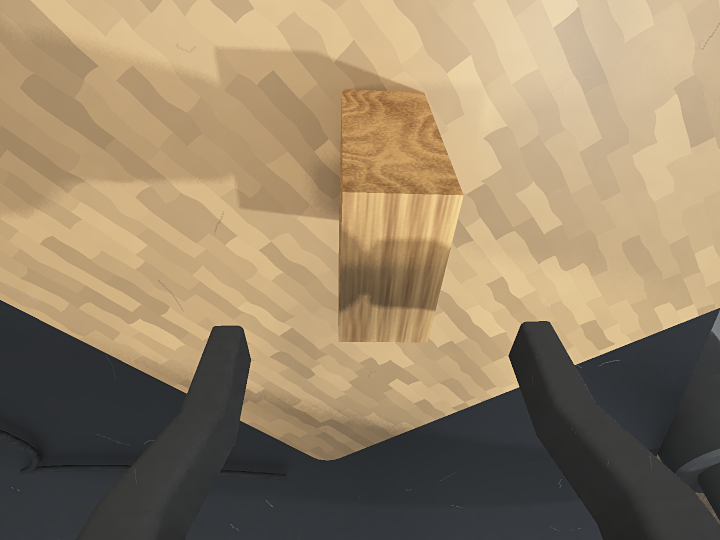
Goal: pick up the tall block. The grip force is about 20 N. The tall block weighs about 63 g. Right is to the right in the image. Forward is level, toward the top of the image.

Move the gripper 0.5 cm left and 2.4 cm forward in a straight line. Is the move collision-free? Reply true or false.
true
